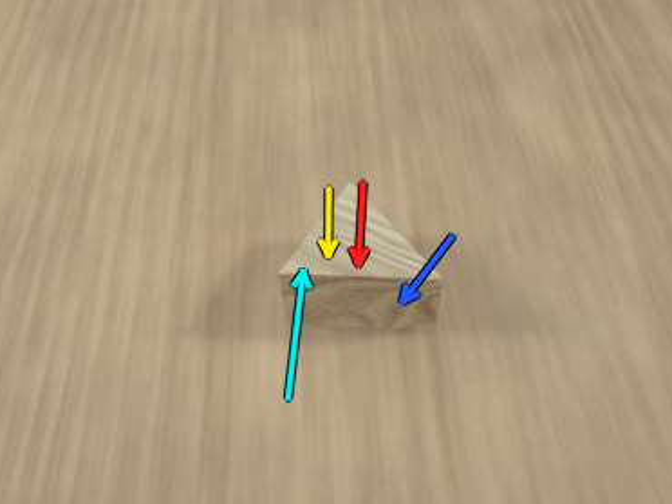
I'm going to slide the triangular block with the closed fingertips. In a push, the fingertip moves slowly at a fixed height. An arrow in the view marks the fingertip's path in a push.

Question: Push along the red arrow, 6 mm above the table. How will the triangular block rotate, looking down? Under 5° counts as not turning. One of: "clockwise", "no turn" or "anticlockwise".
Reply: anticlockwise
